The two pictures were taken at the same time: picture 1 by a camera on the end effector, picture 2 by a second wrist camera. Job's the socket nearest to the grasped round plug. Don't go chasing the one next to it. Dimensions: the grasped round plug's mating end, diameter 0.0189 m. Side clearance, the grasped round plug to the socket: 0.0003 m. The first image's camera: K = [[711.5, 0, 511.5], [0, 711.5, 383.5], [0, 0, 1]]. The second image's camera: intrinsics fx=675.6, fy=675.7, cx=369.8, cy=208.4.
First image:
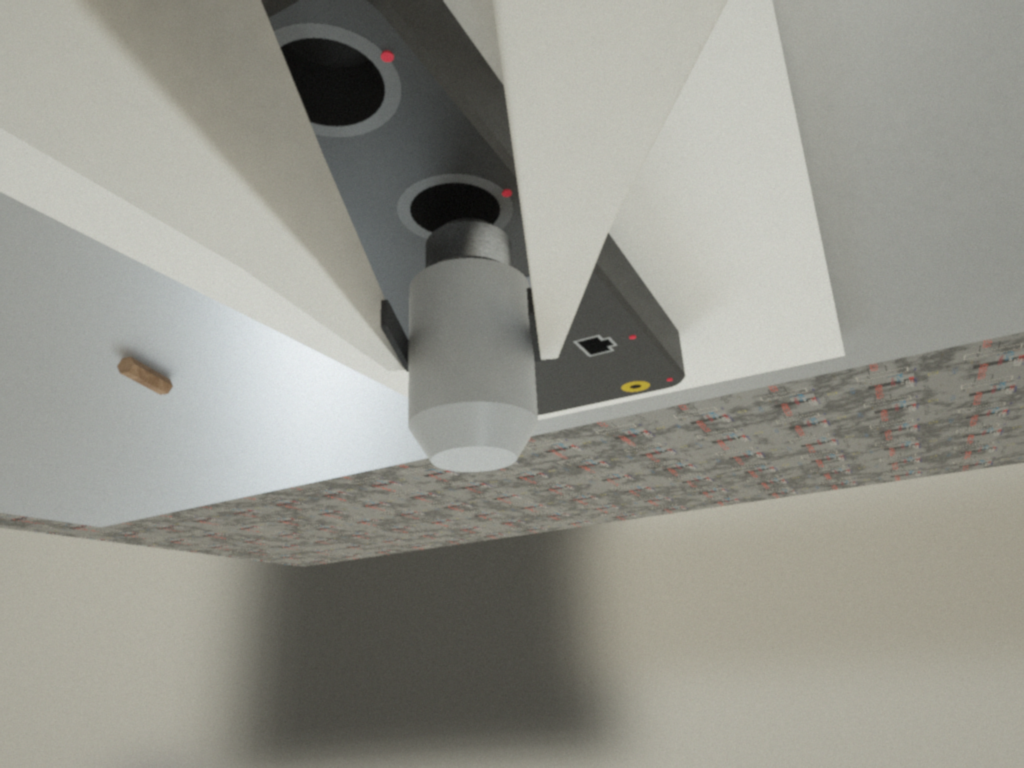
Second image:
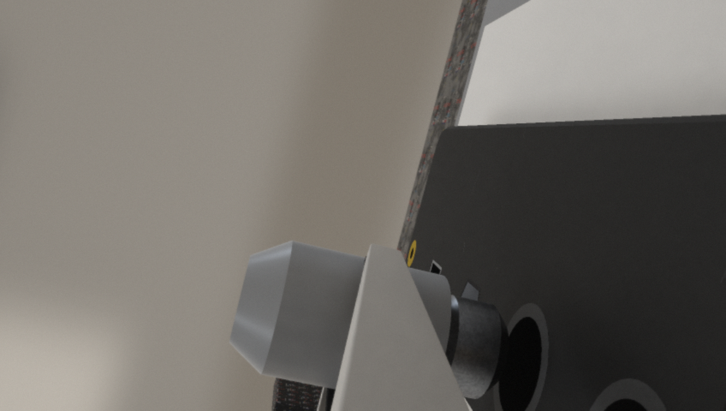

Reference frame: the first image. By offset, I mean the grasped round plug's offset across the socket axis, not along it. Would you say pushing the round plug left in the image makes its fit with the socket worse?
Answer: No

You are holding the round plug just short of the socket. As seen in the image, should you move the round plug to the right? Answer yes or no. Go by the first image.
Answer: No

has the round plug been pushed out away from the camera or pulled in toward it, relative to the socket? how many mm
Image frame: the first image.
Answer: pushed out away from the camera, 4.8 mm
